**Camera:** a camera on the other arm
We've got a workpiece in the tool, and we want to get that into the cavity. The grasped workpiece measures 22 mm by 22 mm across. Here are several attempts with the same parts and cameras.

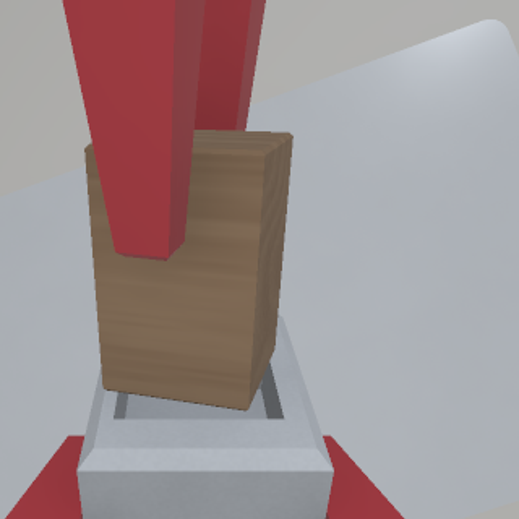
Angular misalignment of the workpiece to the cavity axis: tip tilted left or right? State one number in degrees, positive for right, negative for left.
+0.1
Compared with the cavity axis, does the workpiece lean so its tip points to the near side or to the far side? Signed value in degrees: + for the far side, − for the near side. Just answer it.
-3.2
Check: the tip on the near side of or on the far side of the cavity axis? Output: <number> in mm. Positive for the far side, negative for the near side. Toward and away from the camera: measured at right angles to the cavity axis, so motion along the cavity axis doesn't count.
-0.3
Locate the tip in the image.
(194, 370)

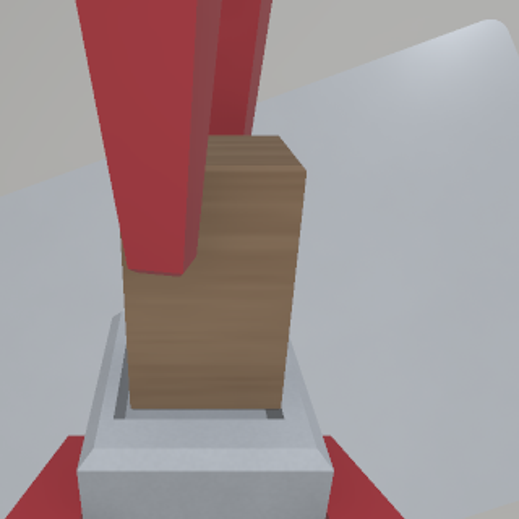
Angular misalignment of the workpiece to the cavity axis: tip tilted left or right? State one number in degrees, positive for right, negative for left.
0.0
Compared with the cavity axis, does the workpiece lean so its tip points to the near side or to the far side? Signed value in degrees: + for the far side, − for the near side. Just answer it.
0.0
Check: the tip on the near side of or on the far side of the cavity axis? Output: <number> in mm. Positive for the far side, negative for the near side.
+0.5
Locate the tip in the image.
(203, 374)

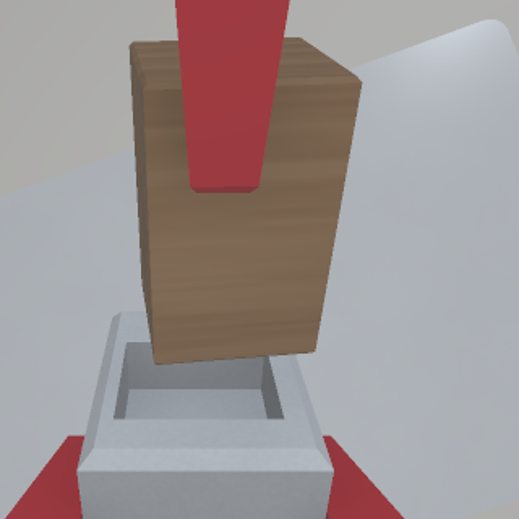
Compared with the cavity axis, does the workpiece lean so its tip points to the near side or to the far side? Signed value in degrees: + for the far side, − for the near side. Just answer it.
+7.6
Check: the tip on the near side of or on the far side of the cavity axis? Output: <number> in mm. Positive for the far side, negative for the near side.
-1.4
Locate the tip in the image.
(221, 317)

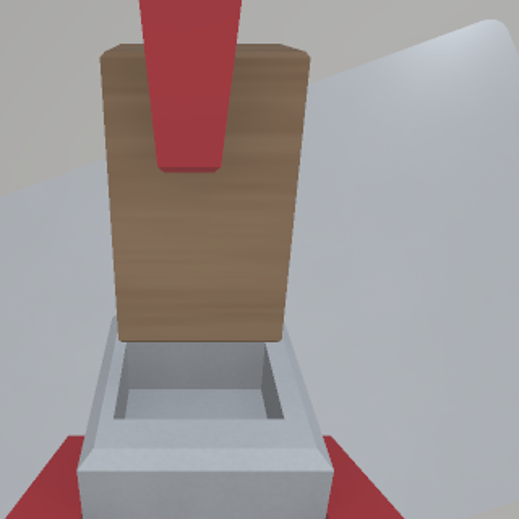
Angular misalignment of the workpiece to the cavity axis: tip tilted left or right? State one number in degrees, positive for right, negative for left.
0.0
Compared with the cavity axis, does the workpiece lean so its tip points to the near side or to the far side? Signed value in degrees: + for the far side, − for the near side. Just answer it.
0.0
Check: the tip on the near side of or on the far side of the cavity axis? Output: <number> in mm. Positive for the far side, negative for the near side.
0.0
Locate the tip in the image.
(198, 310)

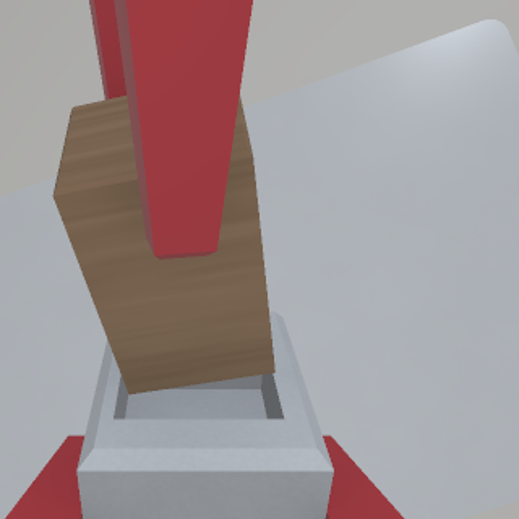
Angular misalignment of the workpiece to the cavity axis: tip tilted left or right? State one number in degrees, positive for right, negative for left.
+10.4
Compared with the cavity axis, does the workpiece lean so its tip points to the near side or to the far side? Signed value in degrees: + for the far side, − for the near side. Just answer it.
+16.2
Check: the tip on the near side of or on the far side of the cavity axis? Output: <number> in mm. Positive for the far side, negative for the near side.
+3.3
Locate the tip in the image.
(198, 336)

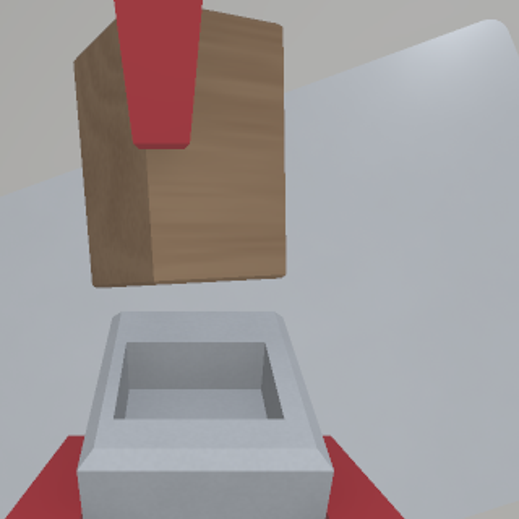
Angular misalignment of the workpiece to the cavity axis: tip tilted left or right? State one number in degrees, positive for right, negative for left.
+3.3
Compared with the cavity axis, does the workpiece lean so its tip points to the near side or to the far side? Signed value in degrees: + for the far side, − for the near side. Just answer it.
-21.0
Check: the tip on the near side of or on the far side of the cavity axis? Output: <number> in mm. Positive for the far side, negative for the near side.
+5.0
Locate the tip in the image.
(185, 283)

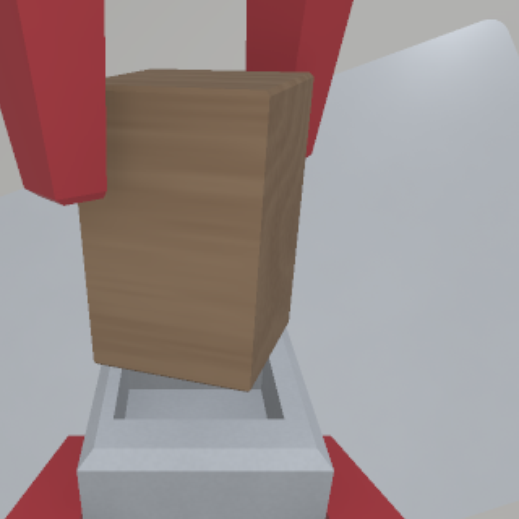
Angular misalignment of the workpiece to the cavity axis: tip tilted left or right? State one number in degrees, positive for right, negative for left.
+0.3
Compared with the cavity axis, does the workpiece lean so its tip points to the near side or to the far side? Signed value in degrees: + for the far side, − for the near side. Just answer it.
+0.2
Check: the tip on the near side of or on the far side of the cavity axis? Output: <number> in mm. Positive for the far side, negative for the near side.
-5.5
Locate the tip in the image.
(197, 343)

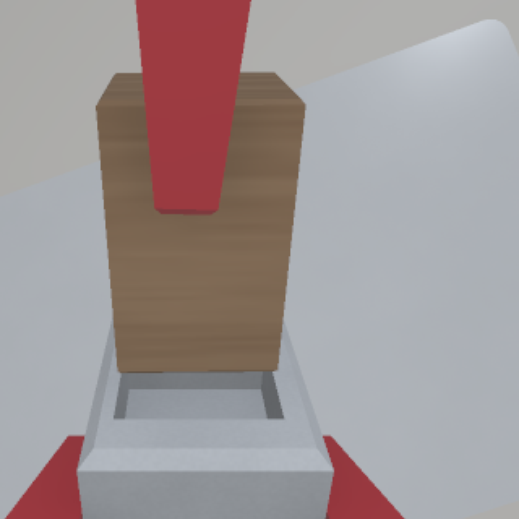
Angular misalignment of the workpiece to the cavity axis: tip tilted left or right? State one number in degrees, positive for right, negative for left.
+0.2
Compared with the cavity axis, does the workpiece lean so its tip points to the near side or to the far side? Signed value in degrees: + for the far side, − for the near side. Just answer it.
+2.7
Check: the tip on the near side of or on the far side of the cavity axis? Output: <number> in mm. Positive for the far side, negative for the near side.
-1.0
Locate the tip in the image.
(195, 335)
